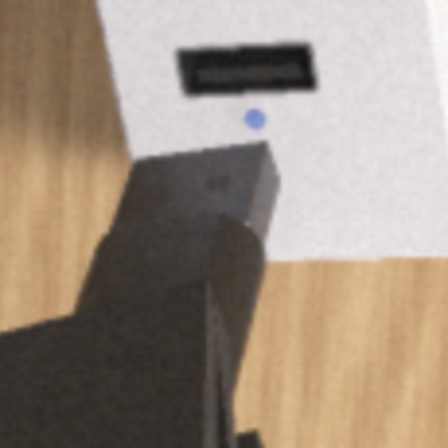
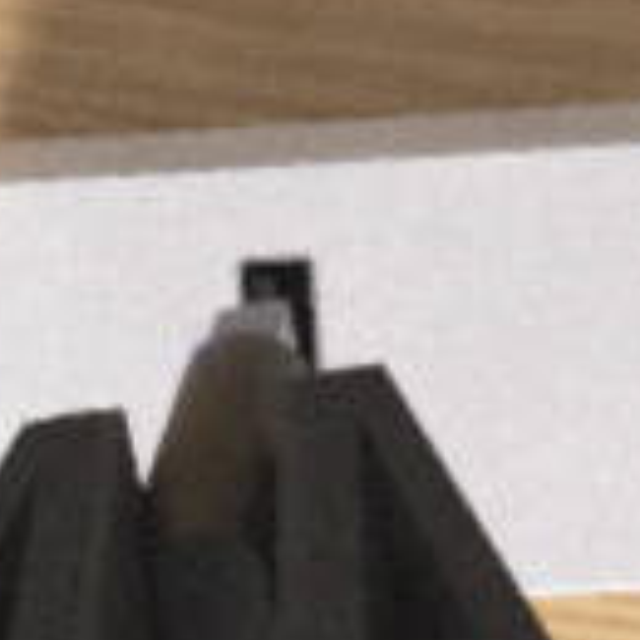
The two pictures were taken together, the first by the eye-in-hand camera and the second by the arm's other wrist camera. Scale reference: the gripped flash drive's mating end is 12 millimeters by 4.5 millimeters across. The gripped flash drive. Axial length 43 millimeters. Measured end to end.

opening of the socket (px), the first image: (246, 69)
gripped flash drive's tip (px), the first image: (207, 169)
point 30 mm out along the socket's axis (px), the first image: (185, 272)
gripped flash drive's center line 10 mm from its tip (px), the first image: (185, 241)
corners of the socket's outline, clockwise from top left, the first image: (176, 50), (308, 43), (317, 88), (185, 94)
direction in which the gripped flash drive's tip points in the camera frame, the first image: [0.22, -0.41, 0.89]
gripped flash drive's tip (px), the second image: (268, 398)
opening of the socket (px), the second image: (281, 350)
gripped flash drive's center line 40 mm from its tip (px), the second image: (224, 607)
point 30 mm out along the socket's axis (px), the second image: (256, 474)
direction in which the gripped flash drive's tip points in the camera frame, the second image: [0.08, -0.06, 0.99]
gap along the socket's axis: 15.8 mm
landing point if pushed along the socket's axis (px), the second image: (281, 339)
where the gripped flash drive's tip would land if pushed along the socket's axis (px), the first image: (238, 69)
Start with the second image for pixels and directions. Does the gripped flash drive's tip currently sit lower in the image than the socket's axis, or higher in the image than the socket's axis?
higher
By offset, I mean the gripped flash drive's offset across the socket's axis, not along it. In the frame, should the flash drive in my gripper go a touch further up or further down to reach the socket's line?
down
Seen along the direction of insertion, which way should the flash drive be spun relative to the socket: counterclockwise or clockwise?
It should be spun clockwise.
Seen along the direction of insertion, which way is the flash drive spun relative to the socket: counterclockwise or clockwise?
It's spun counterclockwise.
